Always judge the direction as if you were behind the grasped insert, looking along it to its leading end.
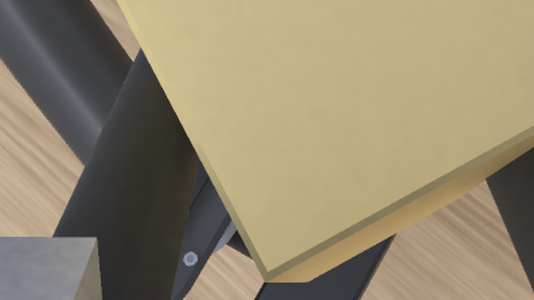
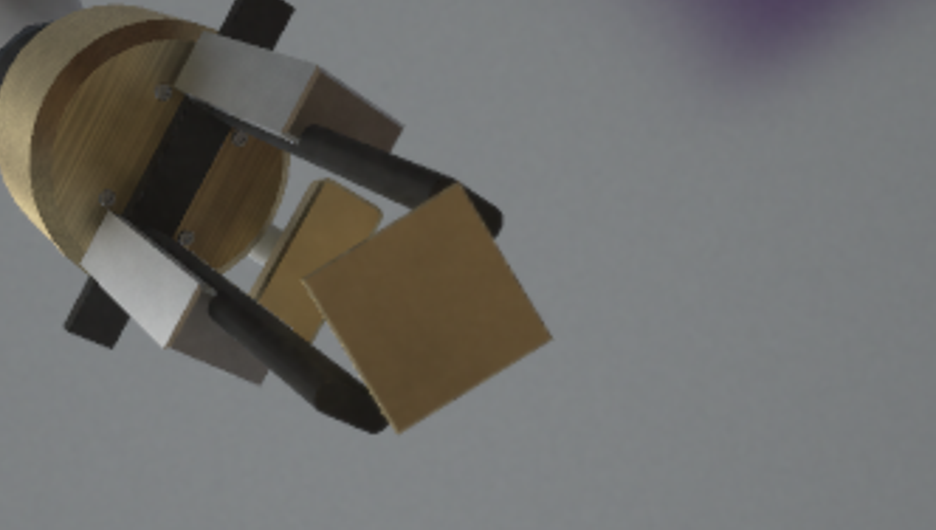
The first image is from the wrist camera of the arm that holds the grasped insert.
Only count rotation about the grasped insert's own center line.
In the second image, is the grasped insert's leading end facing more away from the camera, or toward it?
toward
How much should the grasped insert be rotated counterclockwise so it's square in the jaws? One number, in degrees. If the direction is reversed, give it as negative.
-29
